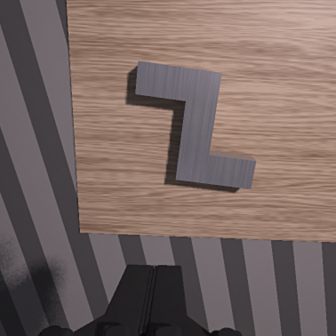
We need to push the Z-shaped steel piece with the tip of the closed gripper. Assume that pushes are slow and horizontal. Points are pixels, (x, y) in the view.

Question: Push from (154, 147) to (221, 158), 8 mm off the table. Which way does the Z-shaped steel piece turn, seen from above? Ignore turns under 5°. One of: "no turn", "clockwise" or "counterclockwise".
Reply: counterclockwise
